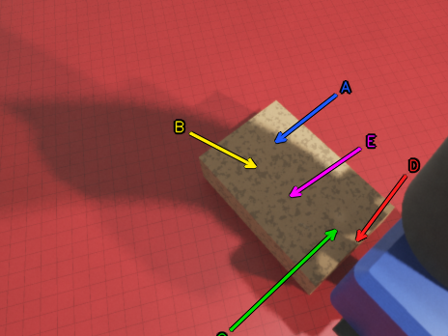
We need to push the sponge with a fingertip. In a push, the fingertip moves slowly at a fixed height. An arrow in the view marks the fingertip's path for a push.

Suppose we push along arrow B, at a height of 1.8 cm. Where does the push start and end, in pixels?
From (190, 133) to (254, 166)

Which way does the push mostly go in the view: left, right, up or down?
right

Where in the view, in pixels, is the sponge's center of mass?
(291, 190)

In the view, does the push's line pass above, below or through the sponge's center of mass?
Through it

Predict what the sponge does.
It slides along with almost no turn.
